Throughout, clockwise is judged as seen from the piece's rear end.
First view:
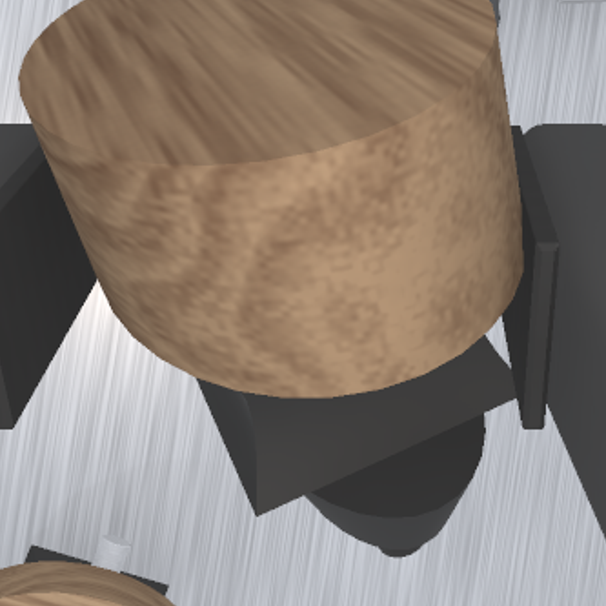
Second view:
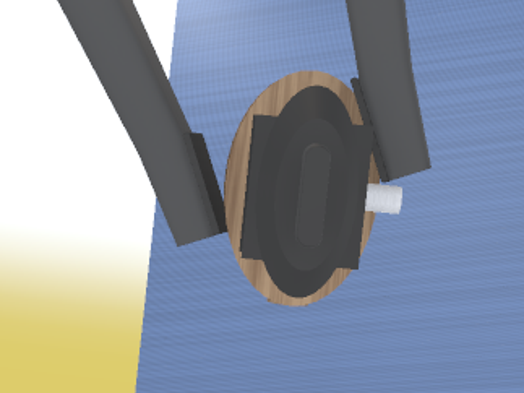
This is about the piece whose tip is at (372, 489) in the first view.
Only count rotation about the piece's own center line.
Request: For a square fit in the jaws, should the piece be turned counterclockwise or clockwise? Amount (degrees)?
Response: clockwise, 24°
